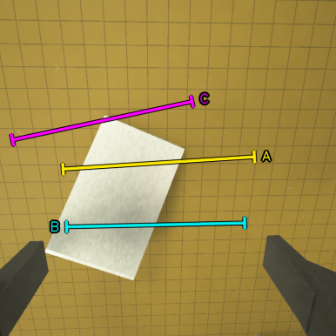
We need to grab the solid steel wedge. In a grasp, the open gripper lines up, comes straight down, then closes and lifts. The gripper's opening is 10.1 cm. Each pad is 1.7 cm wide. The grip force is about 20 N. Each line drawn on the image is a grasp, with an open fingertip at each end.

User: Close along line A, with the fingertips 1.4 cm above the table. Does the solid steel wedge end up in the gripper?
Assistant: No
